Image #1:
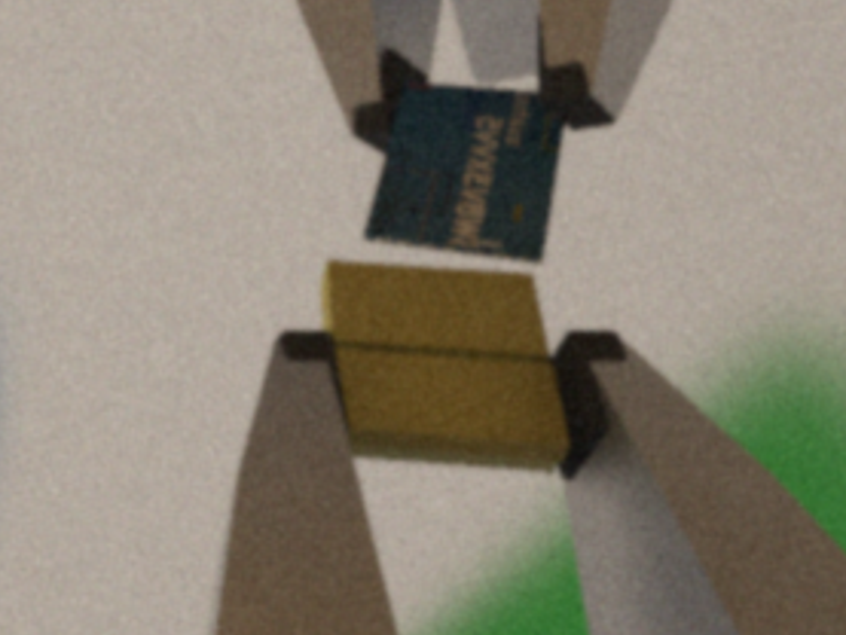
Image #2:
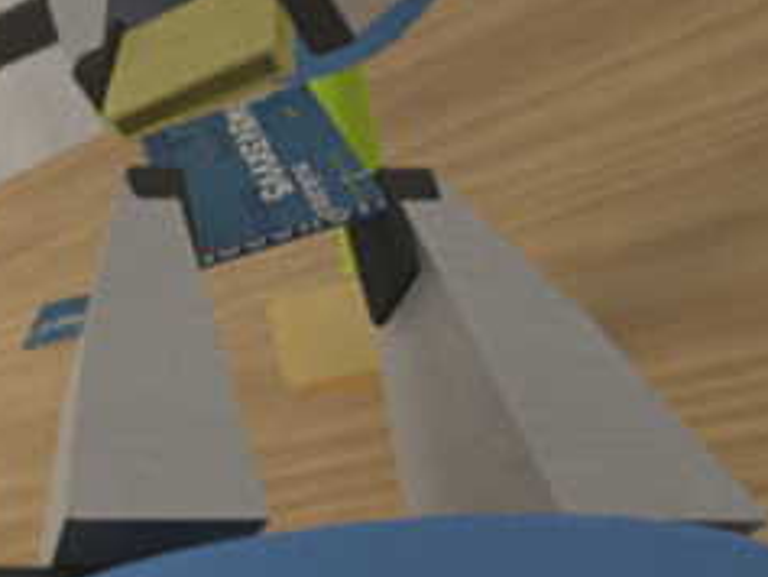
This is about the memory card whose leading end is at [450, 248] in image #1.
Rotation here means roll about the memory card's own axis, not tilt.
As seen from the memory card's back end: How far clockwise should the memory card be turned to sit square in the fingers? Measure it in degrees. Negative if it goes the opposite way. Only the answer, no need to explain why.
+23
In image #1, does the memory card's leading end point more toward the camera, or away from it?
toward
